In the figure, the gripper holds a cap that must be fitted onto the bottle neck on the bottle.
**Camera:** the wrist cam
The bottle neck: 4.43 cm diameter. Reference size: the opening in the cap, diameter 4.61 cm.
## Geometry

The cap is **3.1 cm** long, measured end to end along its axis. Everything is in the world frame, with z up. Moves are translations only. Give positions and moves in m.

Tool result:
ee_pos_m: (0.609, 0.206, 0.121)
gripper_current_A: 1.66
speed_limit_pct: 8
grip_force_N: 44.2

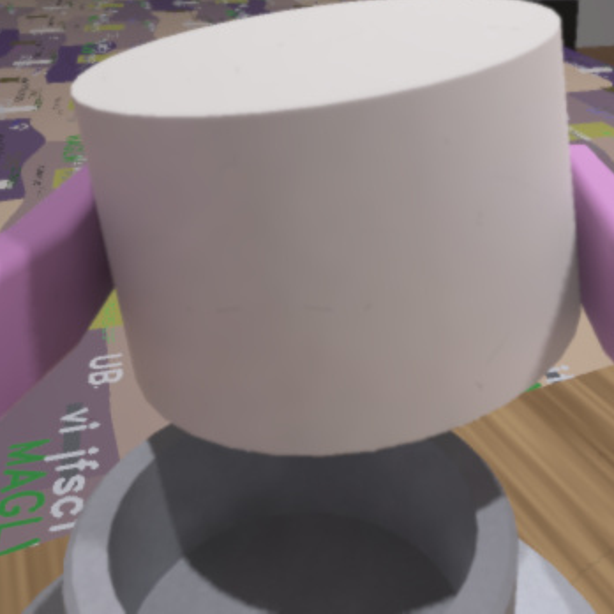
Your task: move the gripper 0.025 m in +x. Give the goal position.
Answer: (0.634, 0.206, 0.121)
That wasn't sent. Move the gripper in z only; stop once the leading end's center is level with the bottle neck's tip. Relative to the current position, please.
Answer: (0.000, 0.000, -0.014)
